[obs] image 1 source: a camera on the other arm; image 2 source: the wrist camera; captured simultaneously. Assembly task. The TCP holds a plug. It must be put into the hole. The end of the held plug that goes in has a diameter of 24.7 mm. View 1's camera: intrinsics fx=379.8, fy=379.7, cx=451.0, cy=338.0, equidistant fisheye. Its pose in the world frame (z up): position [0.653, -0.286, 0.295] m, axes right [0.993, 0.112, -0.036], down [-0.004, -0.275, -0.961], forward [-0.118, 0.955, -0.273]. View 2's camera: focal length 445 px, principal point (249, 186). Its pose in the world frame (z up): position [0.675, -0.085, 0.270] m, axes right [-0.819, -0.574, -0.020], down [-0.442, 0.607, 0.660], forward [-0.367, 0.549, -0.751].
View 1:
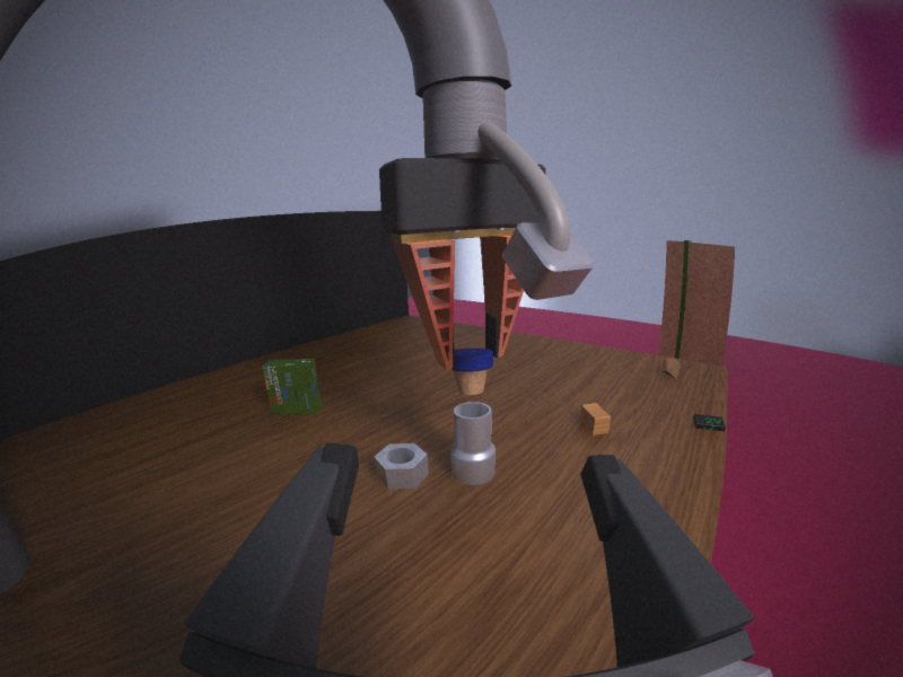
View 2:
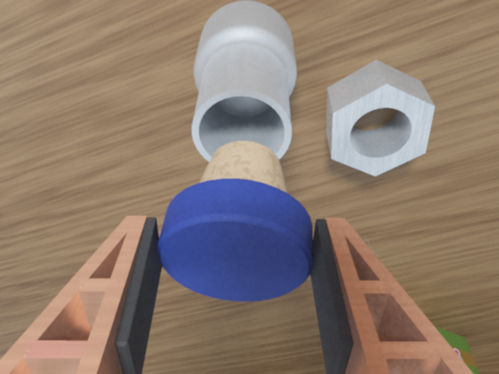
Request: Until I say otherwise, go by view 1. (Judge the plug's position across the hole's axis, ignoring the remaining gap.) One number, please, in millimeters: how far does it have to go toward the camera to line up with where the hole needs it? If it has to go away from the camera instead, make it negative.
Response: -2 mm
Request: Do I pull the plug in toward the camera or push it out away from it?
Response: Push it out away from the camera, 2 mm.
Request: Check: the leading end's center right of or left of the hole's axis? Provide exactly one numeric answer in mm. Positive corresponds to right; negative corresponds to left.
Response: -1
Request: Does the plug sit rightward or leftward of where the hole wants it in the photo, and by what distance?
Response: Leftward, 1 mm
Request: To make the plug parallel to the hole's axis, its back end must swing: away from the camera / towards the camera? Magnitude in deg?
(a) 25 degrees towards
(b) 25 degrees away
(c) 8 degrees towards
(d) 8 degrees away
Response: c
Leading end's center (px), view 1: (471, 391)
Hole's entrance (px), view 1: (472, 410)
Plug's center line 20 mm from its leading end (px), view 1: (470, 365)
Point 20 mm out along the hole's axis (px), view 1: (472, 386)
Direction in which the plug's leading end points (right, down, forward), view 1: [0.04, 0.99, 0.14]
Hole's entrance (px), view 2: (241, 134)
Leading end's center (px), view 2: (245, 167)
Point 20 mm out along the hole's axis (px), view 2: (239, 177)
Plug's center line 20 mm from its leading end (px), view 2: (238, 227)
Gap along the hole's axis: 17 mm
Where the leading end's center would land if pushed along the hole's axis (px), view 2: (247, 131)
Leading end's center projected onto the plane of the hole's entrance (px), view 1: (471, 411)
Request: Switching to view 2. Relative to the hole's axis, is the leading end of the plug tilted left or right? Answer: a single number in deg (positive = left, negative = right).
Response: -3
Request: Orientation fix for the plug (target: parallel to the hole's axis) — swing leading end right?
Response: No
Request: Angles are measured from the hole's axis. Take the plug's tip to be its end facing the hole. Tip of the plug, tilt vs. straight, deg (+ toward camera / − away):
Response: 7°
